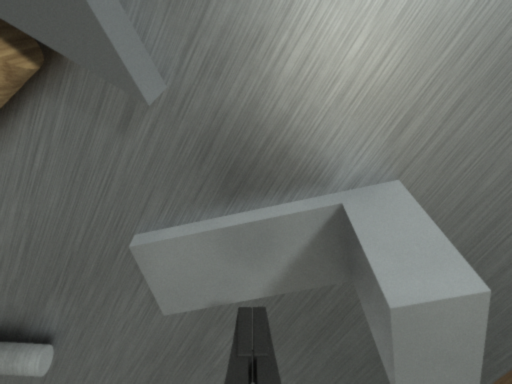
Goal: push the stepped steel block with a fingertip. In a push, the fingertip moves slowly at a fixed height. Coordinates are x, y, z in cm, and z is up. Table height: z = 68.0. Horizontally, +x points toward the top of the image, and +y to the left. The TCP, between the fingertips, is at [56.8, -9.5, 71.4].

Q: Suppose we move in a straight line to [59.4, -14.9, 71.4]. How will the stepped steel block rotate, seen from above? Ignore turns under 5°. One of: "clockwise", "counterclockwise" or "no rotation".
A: no rotation

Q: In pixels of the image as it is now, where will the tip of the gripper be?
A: [390, 271]

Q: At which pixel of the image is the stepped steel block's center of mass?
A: [340, 269]

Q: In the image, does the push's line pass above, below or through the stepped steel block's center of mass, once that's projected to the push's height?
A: Through it

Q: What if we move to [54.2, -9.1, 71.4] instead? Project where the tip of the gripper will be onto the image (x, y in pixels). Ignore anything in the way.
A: [244, 360]
